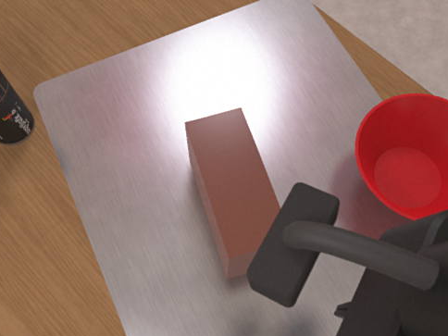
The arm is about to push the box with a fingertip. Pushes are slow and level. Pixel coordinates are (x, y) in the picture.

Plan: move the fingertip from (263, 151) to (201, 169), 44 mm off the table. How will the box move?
It slides, and turns counterclockwise by about 35° (seen from above).
